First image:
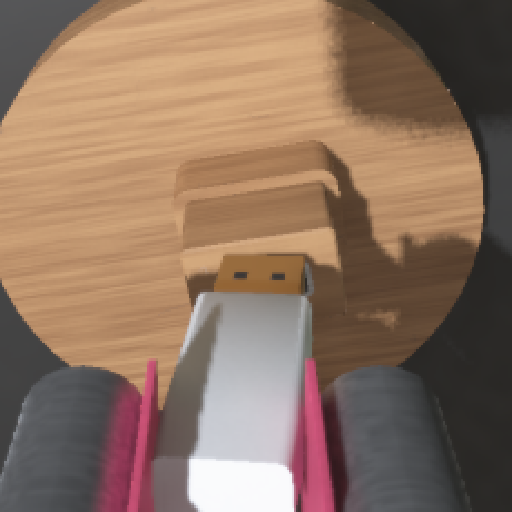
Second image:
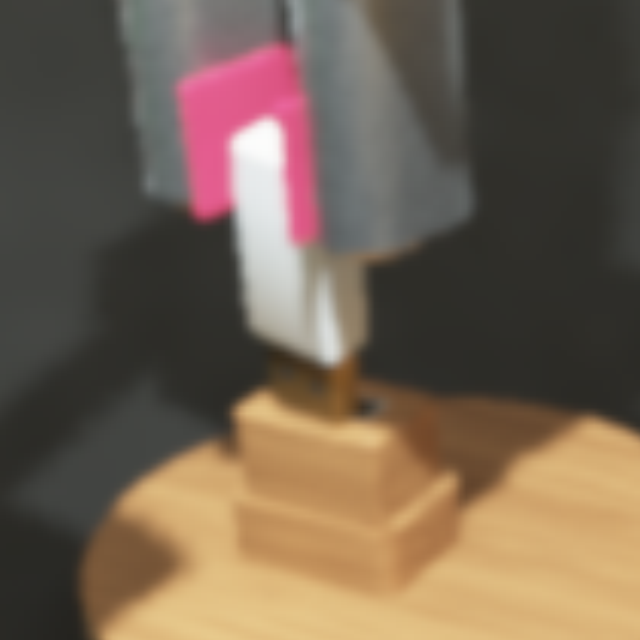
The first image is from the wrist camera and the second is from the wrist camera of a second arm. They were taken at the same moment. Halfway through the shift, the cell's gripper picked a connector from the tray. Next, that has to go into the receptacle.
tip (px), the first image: (264, 268)
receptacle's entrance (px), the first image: (265, 284)
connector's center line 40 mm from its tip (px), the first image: (221, 492)
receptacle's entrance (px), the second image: (335, 403)
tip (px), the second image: (315, 406)
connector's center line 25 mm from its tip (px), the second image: (301, 251)
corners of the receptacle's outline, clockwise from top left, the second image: (286, 402), (308, 387), (383, 404), (362, 420)
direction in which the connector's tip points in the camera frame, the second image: [0.05, 0.77, 0.63]
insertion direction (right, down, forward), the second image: [0.08, 0.87, 0.48]
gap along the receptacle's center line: 1 mm
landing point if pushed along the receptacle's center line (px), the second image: (316, 414)
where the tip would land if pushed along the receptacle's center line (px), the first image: (263, 263)
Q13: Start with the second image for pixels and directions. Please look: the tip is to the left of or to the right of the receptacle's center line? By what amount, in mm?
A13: left, 3 mm
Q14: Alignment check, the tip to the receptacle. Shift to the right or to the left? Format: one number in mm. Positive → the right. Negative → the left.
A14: +3
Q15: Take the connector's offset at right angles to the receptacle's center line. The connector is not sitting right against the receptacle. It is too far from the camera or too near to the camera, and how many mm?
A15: Too near to the camera, by 3 mm.
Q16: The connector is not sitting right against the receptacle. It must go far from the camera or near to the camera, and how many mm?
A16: Far from the camera, by 3 mm.
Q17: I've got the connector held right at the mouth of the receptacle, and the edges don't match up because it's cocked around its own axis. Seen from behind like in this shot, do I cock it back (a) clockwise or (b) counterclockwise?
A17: b
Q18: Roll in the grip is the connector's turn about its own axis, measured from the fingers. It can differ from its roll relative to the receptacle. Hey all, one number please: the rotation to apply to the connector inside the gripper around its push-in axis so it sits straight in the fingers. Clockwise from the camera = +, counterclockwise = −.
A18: 3°
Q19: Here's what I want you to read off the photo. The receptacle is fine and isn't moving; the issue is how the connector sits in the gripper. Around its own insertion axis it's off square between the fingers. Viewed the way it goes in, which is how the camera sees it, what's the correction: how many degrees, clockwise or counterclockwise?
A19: 3 degrees clockwise
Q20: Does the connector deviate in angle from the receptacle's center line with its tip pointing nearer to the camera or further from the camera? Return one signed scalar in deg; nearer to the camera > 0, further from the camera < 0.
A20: -10
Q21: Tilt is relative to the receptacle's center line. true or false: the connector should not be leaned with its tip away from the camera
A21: true
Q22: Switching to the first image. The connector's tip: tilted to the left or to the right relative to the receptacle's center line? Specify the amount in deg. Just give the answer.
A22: right, 8 degrees
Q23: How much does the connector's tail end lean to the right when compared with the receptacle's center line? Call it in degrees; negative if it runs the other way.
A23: -8
